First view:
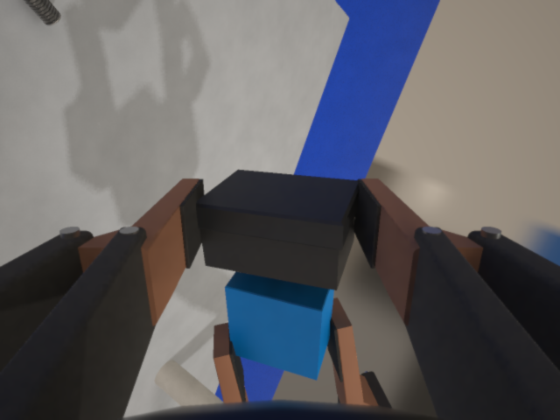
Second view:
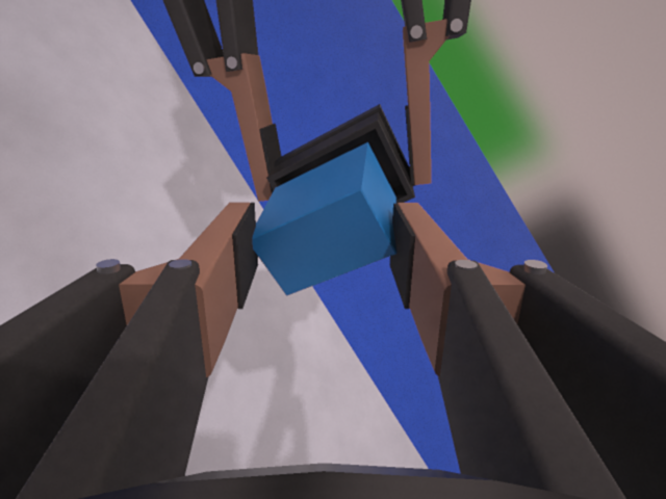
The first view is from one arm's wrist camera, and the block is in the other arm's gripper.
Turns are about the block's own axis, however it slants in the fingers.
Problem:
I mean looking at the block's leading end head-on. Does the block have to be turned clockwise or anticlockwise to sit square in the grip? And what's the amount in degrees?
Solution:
Anticlockwise, 30°

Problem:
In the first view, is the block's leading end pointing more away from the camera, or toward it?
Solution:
Toward

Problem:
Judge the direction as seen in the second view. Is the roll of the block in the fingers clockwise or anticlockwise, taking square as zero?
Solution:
Anticlockwise
